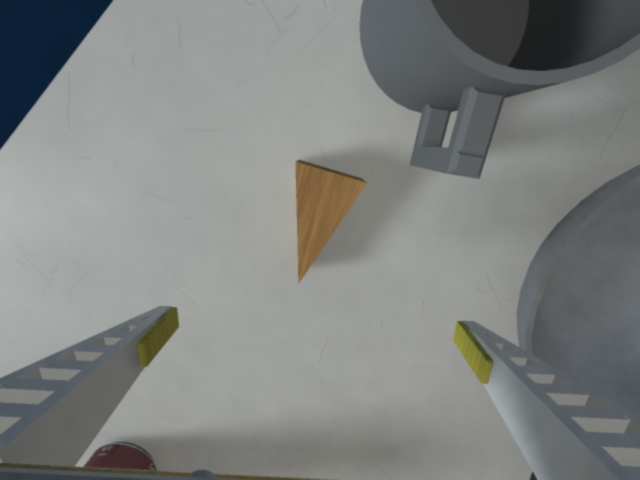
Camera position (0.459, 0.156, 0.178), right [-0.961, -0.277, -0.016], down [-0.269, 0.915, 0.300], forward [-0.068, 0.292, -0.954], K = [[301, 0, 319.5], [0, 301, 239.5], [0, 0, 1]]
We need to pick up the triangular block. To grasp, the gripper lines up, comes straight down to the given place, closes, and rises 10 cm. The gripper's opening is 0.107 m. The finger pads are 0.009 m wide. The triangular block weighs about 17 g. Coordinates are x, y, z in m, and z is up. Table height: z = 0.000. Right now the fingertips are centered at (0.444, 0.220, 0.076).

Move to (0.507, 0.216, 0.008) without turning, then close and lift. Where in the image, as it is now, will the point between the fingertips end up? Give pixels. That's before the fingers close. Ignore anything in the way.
(219, 225)

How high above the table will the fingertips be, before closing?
0.008 m

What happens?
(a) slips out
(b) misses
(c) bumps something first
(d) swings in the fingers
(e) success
c
